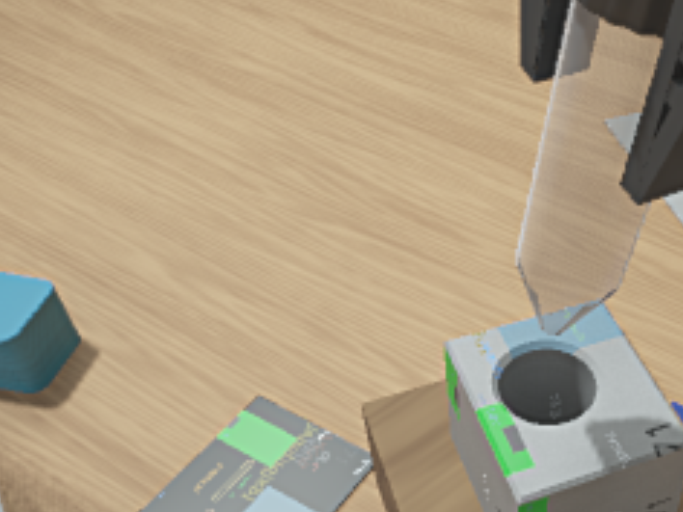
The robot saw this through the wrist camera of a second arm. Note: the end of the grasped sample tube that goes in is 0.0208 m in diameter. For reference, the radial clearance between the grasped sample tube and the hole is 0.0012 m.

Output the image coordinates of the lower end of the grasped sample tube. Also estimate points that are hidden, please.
[552, 326]
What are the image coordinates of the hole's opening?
[547, 381]
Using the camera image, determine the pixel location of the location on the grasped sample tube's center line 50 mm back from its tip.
[608, 131]
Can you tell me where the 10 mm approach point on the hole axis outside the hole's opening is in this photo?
[549, 352]
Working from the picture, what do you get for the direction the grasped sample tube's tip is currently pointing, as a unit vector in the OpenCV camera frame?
[-0.18, 0.60, 0.78]
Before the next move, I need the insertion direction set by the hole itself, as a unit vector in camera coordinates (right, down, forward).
[-0.04, 0.66, 0.75]
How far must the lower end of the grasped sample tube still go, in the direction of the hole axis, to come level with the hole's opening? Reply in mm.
25.2 mm
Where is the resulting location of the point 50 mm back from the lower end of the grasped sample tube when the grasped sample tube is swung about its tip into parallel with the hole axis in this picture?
[564, 114]
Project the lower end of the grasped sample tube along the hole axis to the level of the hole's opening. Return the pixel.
[547, 402]
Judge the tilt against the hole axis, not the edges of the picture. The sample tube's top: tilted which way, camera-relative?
Toward the camera.
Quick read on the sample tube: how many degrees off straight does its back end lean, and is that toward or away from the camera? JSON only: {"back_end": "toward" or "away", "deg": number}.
{"back_end": "toward", "deg": 3}
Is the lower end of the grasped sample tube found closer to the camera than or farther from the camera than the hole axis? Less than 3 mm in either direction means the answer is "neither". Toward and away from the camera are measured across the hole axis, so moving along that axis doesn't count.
Closer
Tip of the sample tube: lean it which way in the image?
Right
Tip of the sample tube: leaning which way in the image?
Left
